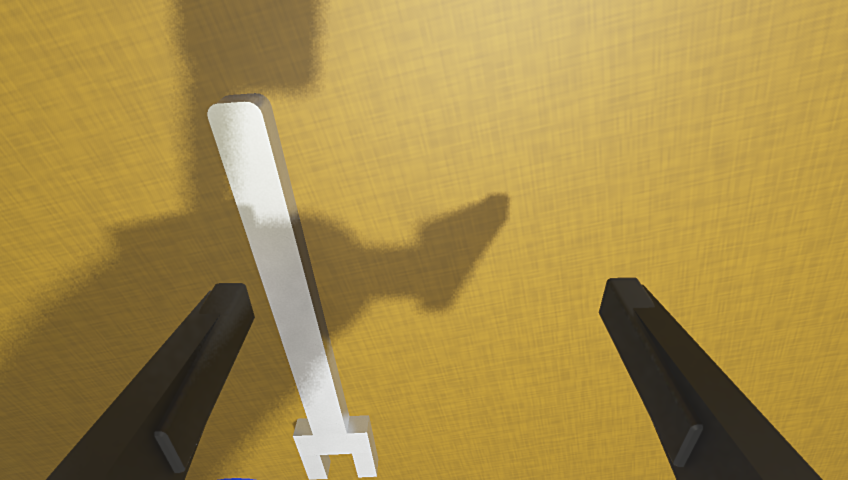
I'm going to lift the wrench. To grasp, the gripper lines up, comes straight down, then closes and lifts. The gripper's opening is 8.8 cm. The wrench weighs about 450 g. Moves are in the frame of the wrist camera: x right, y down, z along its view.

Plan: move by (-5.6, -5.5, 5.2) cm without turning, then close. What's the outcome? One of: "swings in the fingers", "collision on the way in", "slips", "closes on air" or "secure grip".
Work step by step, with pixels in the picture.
Open fingertips: (152, 131) and (392, 127)
Their height above the table: 0.6 cm
Way in: clear.
The fingers overlap it by 0.5 cm from their tips.
Width at the pads: 1.8 cm
Once gripped, the pads press on it head-on.
Weight: about 450 g
Center of mass: (310, 351), 11.5 cm horizontally from the middle of where it's gripped
That's more twist than the pads can resist.
Answer: swings in the fingers

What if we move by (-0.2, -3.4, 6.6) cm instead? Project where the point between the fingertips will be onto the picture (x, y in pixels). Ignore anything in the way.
(420, 191)

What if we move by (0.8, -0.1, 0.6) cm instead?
(454, 290)

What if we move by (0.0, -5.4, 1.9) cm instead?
(425, 105)

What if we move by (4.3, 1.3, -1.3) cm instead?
(621, 363)

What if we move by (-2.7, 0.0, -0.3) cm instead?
(315, 299)

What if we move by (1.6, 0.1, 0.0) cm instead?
(490, 302)

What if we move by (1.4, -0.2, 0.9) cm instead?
(478, 285)
